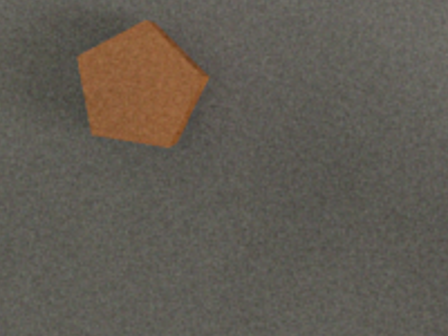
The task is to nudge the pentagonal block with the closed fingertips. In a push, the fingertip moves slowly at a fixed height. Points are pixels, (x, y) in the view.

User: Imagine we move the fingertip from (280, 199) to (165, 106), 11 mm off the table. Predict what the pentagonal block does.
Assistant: It slides along with almost no turn.
